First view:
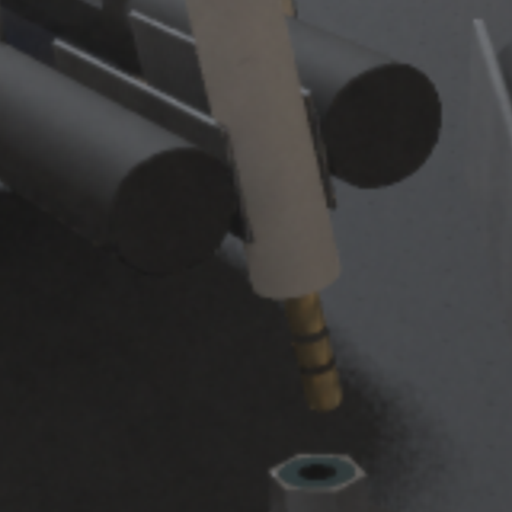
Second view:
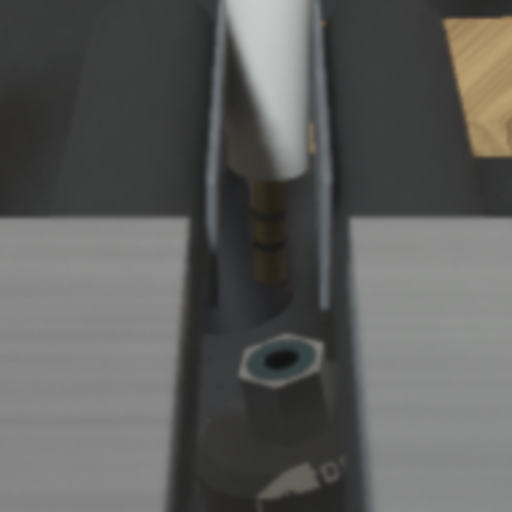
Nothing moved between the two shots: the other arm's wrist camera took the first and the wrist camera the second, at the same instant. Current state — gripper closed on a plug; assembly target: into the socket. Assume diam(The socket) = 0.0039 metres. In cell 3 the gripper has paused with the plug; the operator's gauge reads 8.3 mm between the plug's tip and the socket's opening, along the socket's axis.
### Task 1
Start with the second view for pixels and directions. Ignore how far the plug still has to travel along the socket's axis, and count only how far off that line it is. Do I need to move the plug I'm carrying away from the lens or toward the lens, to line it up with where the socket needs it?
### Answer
I need to move it toward the lens.
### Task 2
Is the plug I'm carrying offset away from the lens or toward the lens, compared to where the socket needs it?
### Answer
It's offset away from the lens.
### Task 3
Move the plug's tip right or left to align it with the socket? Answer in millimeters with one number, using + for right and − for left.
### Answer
-0.6
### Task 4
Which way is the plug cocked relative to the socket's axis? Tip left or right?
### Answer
left
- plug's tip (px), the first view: (326, 405)
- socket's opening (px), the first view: (317, 472)
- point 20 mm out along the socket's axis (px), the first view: (308, 284)
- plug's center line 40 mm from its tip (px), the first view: (239, 28)
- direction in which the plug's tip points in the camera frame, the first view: [0.23, 0.91, 0.34]
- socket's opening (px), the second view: (281, 359)
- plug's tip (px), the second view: (269, 278)
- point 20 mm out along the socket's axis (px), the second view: (246, 196)
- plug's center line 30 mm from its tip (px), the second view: (269, 17)
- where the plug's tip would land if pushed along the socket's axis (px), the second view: (283, 344)
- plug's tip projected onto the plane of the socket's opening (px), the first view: (329, 483)
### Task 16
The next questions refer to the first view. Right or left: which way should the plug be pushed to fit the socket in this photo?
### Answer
It should be pushed to the left.
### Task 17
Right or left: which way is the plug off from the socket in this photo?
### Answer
It's off to the right.
